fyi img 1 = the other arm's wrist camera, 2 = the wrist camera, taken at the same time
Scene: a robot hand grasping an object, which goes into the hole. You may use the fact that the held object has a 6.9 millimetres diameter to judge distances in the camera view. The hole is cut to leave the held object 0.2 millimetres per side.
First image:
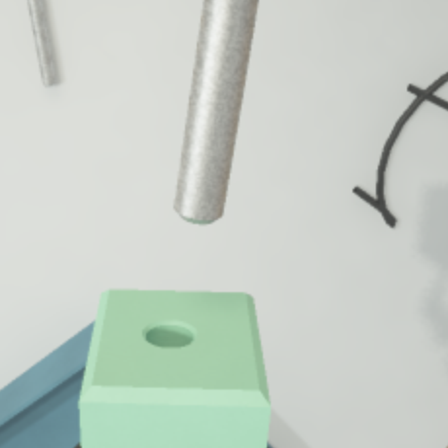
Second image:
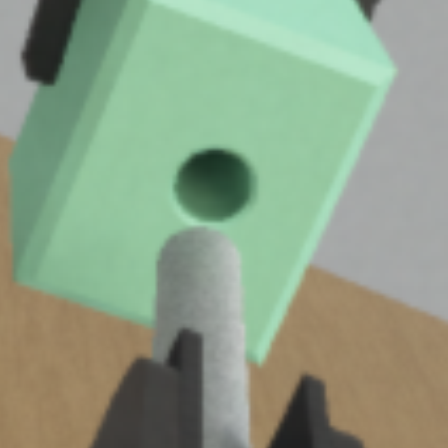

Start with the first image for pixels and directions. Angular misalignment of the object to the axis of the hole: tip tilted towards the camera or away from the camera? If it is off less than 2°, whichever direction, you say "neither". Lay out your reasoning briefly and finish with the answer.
If it were straight, the object would be seen about 68° from end-on
It's seen about 68° from end-on
Its rear end leans 68 - 68 = 0°
=> neither
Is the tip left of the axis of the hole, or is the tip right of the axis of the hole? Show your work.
Tip at [197, 218], hole at [170, 333]
Gap along the axis ≈ 18.4 mm
Pushed straight in, it lands at [192, 333]
Its miss has a component of 22.8 px right
Scale that way ≈ 6.76 px/mm
Offset = 22.8 / 6.76 = 3.4 mm
=> Right
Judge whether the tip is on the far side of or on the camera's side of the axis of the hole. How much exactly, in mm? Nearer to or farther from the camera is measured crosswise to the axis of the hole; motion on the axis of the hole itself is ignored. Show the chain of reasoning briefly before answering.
The first image: tip at [197, 218], hole at [170, 333]
The second image: tip at [198, 261], hole at [213, 188]
Let g be the gap along the axis, d the offset away from the first image's camera, and s the offset to the right in the first image
s ≈ 3.4 mm
In the first image it looks 16.0 mm out along the axis: 0.87 g + 0.5 d - 0.01 s = 16.0
In the second image it looks -2.8 mm across the axis (right is positive): -0.62 d - 0.79 s = -2.8
Solving: g = 18.3 mm, d = 0.2 mm
=> 0.2 mm to the far side
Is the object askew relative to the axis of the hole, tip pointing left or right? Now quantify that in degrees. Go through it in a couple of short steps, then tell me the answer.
Tip at [197, 218]
20 mm back along its center line: [219, 76]
If it were straight, that would be at [202, 74]
The difference has a component of 17.2 px right
At about 7.79 px/mm, that's 17.2 / 7.79 = 2.2 mm
Its rear end leans asin(2.2 / 20) = 6° that way, so its tip points left
=> 6° left
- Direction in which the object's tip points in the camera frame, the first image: [-0.12, 0.85, 0.50]
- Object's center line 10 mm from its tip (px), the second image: [198, 308]
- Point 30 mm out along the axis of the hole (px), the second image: [254, 334]
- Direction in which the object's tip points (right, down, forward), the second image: [0.00, -0.31, 0.95]
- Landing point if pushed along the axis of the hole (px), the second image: [178, 178]
